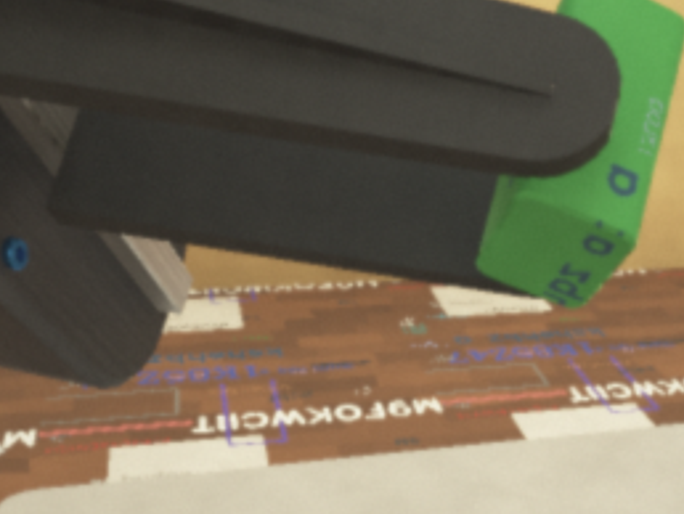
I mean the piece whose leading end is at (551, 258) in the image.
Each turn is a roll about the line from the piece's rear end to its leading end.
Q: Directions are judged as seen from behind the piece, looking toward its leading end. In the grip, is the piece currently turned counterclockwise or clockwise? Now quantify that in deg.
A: Counterclockwise, 20°
